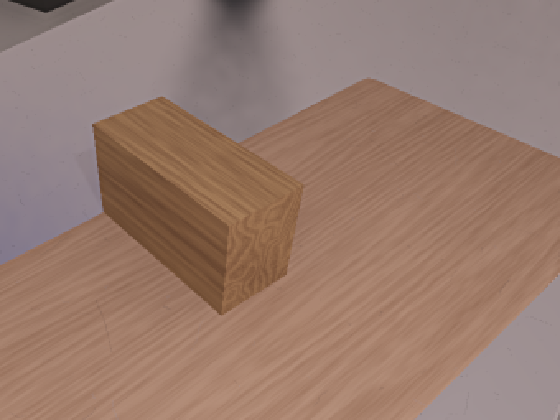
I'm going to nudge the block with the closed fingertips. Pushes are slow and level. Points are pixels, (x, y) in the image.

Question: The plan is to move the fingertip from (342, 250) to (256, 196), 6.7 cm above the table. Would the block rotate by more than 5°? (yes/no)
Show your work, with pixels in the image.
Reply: In the image, it goes mostly left.
The center of mass is at (190, 200). Projected to the push's height, it's at (191, 160).
The push's line passes through the center of mass.
Pushing left, through the center of mass, slides it with almost no turn.
Answer: no
